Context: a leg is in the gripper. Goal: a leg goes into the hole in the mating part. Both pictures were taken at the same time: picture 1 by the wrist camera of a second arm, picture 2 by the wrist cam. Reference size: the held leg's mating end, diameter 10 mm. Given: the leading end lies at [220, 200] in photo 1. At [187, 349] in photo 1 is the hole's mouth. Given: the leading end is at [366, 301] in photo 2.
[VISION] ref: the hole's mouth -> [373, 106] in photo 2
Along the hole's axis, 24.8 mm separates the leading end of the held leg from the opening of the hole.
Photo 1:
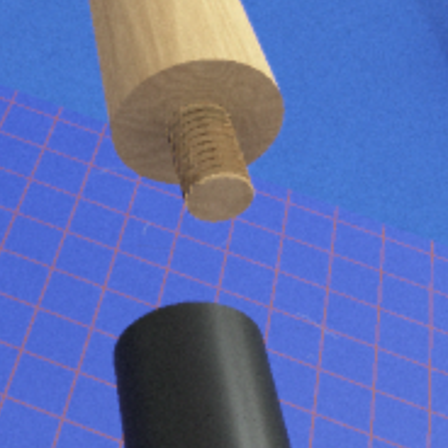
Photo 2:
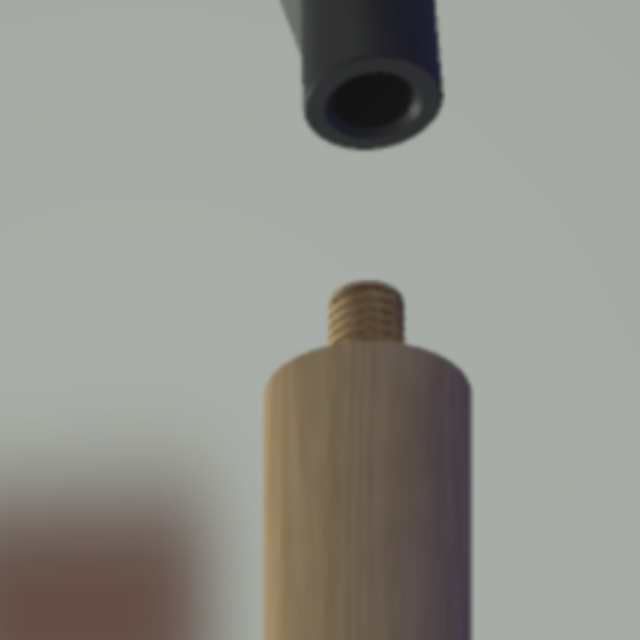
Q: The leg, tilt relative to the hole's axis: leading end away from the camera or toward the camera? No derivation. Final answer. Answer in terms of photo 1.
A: away

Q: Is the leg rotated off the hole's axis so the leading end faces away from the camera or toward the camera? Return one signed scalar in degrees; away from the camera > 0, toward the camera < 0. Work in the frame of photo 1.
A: 4

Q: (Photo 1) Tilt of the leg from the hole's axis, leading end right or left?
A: right

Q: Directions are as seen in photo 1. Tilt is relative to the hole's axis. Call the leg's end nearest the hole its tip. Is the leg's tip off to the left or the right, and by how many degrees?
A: The right, 2°

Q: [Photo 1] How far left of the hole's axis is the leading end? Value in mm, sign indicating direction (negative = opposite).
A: -8.2

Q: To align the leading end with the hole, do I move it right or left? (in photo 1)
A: left
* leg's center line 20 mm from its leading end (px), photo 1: [191, 101]
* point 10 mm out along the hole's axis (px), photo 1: [175, 286]
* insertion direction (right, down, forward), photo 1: [0.04, 0.59, -0.81]
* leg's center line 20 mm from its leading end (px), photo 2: [366, 434]
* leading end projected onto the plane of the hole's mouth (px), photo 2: [358, 148]
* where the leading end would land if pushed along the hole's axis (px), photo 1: [256, 344]

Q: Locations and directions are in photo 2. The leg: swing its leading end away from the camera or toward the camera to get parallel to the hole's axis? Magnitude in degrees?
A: 3° toward
